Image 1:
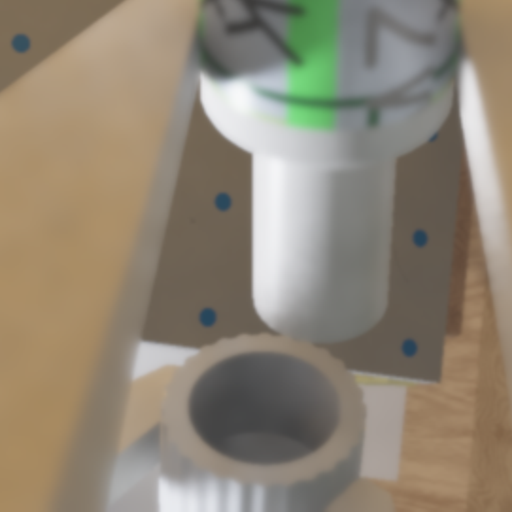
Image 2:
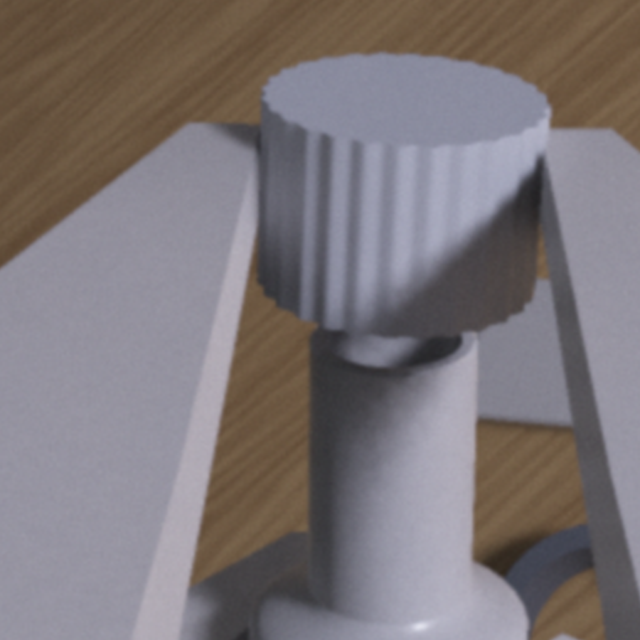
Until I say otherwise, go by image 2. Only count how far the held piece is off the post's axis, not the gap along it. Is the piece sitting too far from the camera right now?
No
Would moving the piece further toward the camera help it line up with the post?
No
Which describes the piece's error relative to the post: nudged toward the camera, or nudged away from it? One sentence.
It's nudged toward the camera.
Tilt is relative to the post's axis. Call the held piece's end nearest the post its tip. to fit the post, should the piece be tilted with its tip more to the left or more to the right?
right
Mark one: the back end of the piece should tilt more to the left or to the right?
left
